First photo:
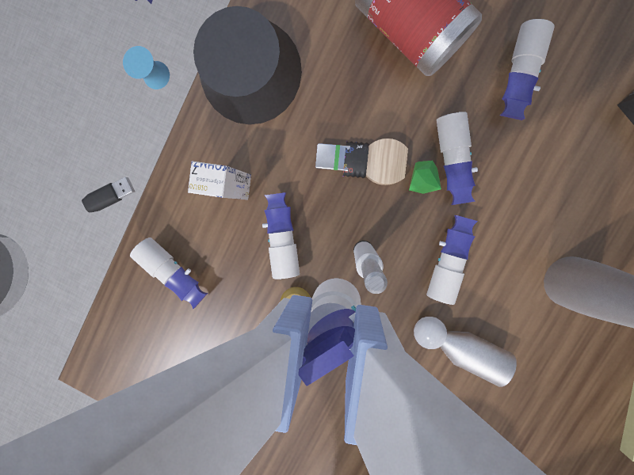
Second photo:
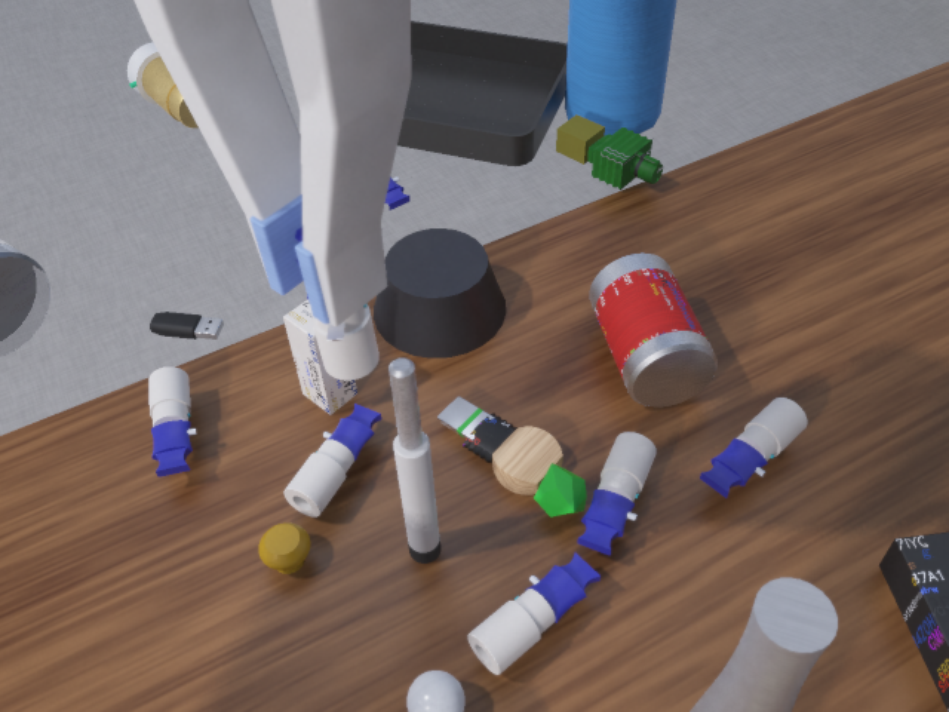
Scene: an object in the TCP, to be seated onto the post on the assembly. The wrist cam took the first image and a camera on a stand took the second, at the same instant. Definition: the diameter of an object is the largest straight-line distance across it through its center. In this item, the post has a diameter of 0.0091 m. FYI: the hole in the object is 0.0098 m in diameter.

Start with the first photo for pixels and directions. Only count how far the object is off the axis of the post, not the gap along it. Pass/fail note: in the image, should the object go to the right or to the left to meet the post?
To the right
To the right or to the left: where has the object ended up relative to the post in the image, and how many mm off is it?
To the left, 15.8 mm
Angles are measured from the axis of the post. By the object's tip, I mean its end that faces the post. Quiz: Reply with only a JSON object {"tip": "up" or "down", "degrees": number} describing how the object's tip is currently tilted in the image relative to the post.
{"tip": "up", "degrees": 2}
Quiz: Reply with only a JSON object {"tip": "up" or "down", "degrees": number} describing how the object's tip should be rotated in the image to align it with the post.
{"tip": "down", "degrees": 2}
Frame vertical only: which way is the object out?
Toward the bottom
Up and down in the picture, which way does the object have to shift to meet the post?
Up
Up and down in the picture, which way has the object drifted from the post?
Down
